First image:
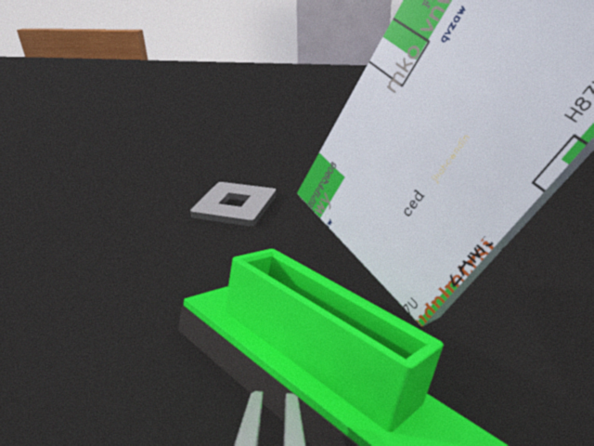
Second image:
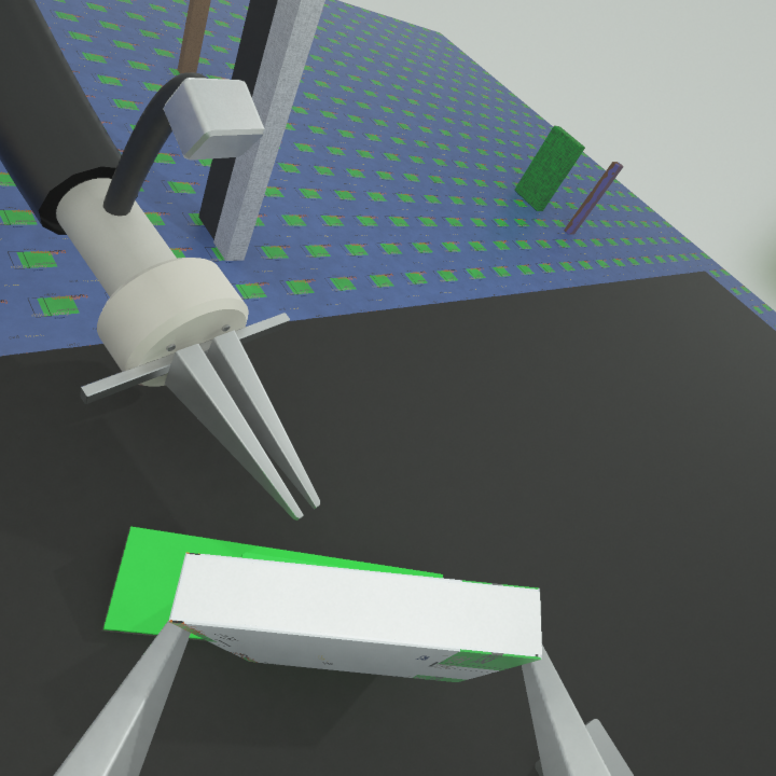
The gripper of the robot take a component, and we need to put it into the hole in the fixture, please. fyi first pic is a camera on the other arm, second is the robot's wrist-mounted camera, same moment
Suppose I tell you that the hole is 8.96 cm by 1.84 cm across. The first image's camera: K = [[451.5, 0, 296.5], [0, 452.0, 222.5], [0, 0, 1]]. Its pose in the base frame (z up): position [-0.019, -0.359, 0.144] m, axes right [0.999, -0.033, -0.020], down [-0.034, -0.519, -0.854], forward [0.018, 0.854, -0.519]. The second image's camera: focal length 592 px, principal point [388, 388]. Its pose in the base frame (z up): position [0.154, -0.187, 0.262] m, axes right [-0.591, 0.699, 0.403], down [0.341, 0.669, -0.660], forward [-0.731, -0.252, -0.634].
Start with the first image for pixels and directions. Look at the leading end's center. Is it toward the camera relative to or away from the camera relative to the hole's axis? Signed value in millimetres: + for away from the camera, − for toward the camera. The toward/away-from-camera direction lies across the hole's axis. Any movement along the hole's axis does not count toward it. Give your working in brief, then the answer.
The first image: leading end at [363, 251], hole at [327, 296]
The second image: leading end at [355, 651], hole at [343, 598]
Let g be the gap along the axis, d the offset away from the first image's camera, and s the offset to the right in the first image
s ≈ 10.7 mm
In the first image it looks 24.2 mm out along the axis: 0.89 g + 0.45 d - 0.01 s = 24.2
In the second image it looks 22.0 mm across the axis (down is positive): 1.0 d + 0.1 s = 22.0
Solving: g = 16.7 mm, d = 20.9 mm
So: 20.9
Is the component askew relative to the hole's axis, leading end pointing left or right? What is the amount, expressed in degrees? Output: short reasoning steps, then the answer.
Leading end at [363, 251]
50 mm back along its center line: [424, 164]
If it were straight, that would be at [389, 146]
The difference has a component of 36.4 px right
At about 2.4 px/mm, that's 36.4 / 2.4 = 15.2 mm
Its rear end leans asin(15.2 / 50) = 18° that way, so its leading end points left
So: left, 18°
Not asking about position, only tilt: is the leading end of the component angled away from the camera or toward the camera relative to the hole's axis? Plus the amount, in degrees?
away, 11°
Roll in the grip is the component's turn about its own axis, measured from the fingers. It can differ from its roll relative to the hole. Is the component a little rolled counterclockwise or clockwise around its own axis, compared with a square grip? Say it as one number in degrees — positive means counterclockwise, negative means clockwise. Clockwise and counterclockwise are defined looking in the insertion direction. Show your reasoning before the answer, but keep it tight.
Across its leading end, its midline runs from [307, 193] to [430, 321]
Square in the fingers, that would run from [305, 193] to [431, 321]
So it's rolled about 2° clockwise
So: -2
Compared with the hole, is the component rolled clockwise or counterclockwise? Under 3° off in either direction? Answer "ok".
ok
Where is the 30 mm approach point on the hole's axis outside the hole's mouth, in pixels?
[342, 233]
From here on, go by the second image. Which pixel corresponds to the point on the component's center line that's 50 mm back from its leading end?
[356, 638]
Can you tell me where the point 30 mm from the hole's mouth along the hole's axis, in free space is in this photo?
[367, 588]
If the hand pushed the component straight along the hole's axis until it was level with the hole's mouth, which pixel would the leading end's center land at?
[342, 653]
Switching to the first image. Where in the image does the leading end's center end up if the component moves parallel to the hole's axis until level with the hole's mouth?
[355, 283]
